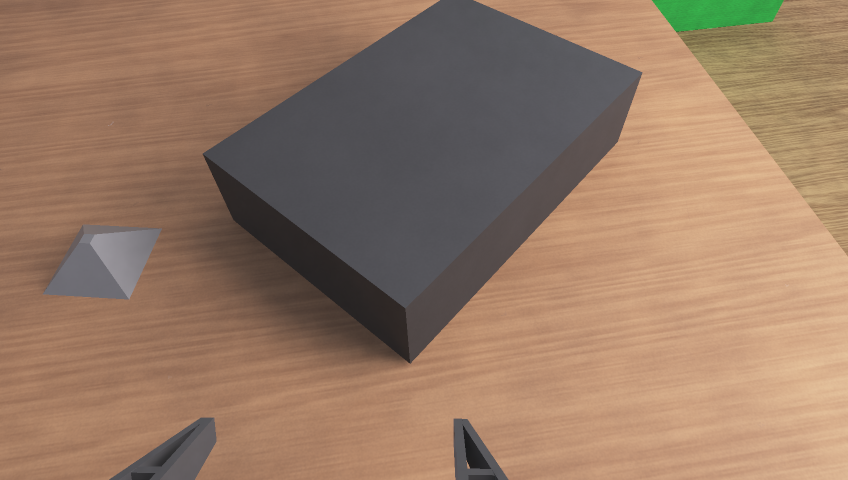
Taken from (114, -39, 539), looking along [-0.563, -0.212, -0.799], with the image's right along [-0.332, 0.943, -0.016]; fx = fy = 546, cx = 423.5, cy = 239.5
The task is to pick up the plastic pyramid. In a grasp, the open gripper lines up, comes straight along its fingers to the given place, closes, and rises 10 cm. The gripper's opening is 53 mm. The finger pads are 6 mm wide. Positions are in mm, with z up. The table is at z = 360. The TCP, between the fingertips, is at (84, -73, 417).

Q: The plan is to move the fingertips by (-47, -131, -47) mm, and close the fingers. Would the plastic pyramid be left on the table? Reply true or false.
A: true
